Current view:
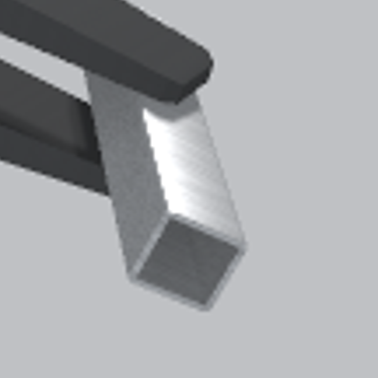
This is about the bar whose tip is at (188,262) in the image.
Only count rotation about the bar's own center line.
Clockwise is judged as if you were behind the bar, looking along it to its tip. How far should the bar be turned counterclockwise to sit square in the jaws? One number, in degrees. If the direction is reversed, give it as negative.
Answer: -11
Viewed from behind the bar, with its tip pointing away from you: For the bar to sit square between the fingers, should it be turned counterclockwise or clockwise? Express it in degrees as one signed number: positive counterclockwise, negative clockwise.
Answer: -11
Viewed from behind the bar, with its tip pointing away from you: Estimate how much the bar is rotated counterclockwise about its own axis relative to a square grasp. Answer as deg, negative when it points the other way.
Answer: 11
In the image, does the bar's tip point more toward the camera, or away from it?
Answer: toward
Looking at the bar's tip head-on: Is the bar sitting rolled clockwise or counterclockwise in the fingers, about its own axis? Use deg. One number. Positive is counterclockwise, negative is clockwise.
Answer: -11
